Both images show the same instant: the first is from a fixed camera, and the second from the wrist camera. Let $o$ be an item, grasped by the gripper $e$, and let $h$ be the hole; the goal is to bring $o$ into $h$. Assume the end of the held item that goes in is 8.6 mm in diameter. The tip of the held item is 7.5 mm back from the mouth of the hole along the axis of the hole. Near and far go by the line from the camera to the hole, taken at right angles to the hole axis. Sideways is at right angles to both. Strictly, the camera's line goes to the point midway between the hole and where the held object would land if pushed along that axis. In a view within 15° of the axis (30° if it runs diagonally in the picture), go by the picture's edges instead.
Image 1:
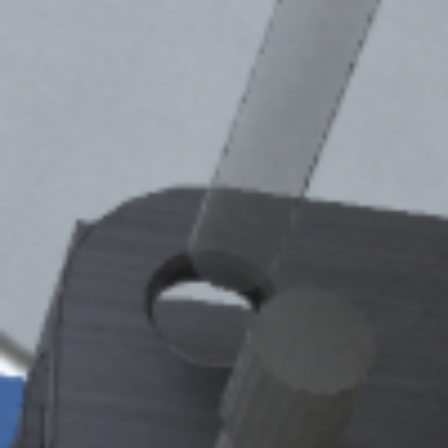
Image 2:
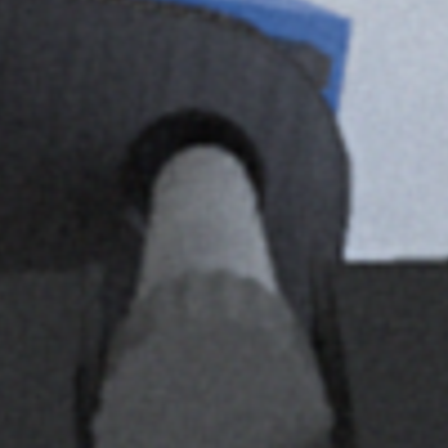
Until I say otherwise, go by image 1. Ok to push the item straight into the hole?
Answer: Yes. It's lined up and straight, so slide it straight in.
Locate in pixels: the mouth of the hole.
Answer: [214, 308]
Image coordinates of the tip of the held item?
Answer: [231, 258]
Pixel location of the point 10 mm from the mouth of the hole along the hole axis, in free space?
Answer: [235, 252]
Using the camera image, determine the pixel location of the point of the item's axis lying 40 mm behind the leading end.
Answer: [322, 15]
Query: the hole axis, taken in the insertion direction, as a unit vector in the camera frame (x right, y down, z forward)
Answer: [-0.03, 0.56, 0.83]
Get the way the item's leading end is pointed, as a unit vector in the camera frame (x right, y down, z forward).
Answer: [-0.03, 0.56, 0.83]
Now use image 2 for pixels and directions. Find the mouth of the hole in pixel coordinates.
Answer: [193, 182]
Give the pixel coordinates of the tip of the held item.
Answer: [203, 195]
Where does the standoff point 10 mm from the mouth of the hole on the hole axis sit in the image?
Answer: [193, 196]
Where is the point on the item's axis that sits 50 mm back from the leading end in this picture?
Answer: [207, 298]
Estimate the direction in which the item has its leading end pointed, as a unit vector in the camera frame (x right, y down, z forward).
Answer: [0.02, 0.06, 1.00]
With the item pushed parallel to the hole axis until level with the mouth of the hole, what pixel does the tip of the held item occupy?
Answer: [202, 185]
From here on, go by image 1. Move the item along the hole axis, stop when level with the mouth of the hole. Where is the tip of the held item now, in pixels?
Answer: [215, 300]
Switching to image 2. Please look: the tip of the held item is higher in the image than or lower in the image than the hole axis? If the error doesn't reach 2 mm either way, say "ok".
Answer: ok
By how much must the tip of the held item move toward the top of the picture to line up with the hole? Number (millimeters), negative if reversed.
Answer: 0.3
